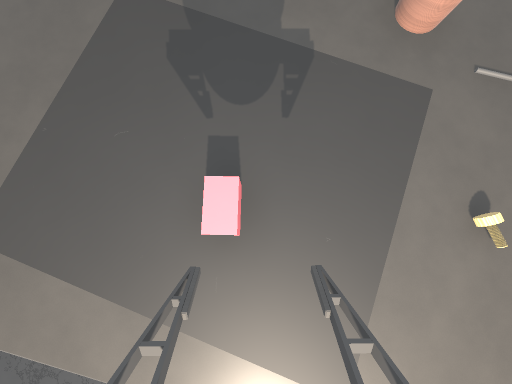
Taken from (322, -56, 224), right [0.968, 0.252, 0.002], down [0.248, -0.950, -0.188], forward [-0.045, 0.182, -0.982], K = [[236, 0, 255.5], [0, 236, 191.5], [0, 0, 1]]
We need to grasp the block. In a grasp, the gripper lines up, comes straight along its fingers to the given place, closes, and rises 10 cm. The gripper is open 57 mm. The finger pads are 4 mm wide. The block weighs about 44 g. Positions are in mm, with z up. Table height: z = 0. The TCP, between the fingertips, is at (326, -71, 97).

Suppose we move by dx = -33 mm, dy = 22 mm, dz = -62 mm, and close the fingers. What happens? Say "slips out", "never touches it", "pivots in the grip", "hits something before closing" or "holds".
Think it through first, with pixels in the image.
Open fingertips: (187, 220) and (258, 220)
Their height above the table: 35 mm
Way in: clear.
The fingers overlap it by 4 mm from their tips.
Width at the pads: 27 mm
Once gripped, the pads press on it head-on.
Weight: about 44 g
Center of mass: (223, 207)
The pads can hold that.
Answer: holds

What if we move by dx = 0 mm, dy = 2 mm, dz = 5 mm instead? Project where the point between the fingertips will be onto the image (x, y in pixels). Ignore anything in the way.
(256, 266)

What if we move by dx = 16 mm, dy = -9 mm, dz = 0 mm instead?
(281, 296)

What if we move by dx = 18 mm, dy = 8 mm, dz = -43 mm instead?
(283, 256)

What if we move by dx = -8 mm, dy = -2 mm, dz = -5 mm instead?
(241, 268)

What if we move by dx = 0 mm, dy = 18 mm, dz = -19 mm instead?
(263, 234)

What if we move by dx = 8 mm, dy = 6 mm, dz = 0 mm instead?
(273, 261)

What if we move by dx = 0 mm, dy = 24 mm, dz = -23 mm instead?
(265, 225)
